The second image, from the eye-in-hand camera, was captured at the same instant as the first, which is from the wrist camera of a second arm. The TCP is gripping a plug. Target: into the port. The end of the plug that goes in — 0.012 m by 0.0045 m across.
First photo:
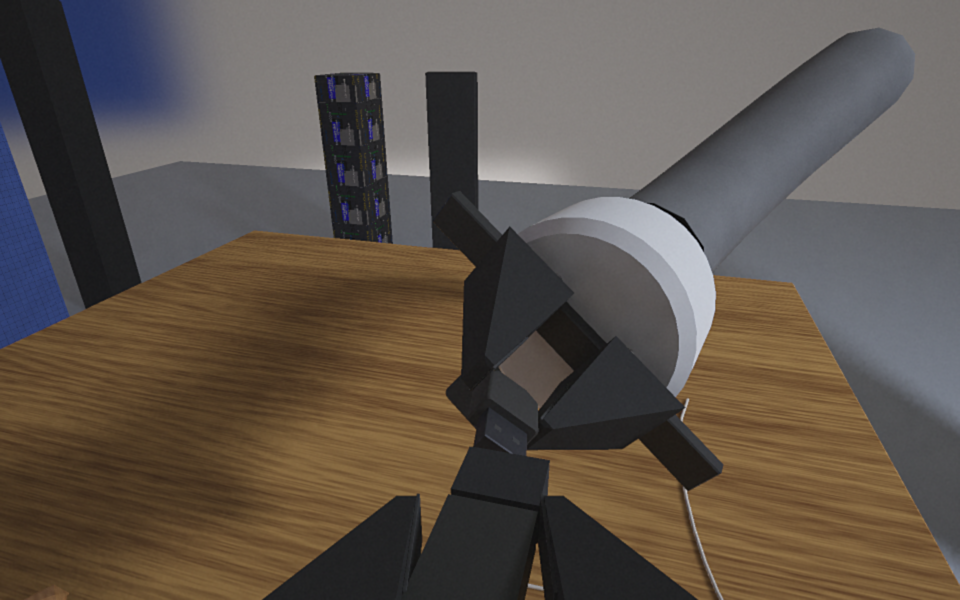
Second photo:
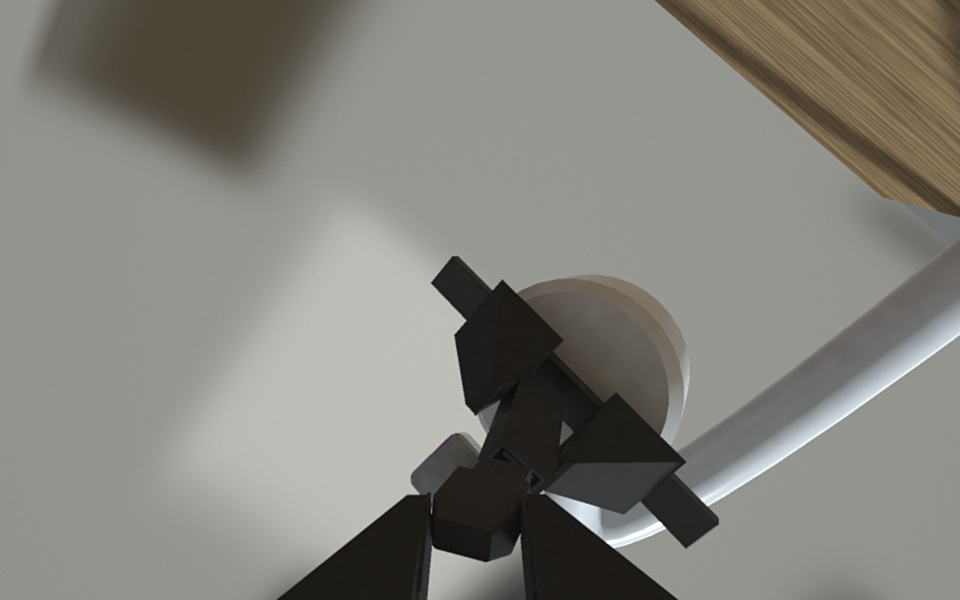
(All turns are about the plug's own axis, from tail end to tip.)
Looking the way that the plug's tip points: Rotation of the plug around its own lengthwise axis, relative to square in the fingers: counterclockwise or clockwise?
clockwise

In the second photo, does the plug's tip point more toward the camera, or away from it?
away
